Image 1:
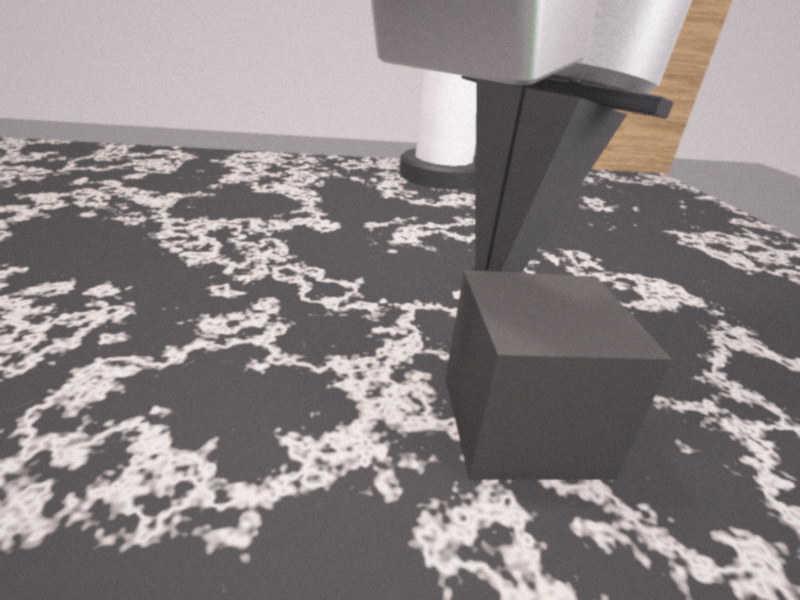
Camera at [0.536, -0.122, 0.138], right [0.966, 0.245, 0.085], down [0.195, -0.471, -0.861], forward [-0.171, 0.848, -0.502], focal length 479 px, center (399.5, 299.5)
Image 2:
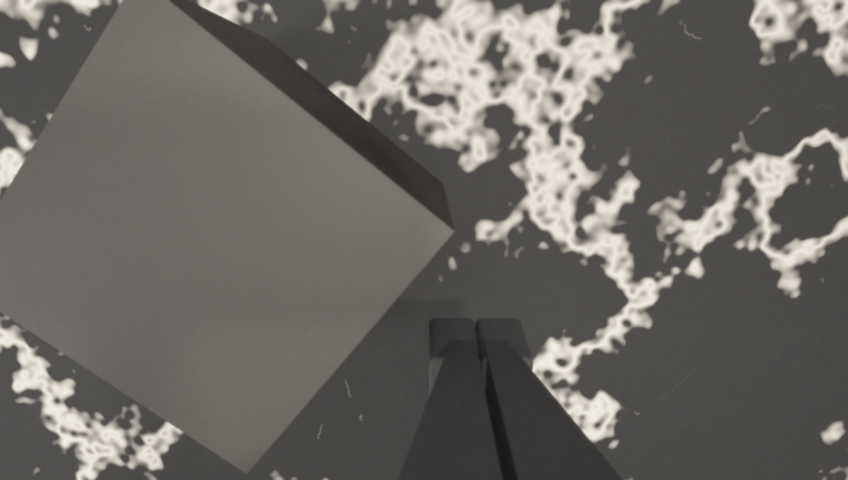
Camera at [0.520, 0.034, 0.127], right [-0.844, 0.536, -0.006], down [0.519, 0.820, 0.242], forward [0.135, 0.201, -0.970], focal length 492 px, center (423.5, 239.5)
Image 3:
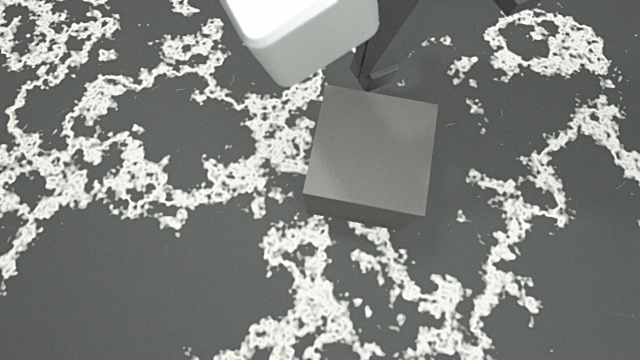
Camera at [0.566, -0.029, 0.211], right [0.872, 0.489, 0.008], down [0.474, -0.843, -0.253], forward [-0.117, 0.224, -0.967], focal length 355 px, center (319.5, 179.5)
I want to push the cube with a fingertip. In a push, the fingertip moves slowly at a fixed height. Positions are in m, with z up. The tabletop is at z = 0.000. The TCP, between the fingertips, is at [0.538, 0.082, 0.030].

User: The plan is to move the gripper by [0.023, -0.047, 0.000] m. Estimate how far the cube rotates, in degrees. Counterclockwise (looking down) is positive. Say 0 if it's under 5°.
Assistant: 0
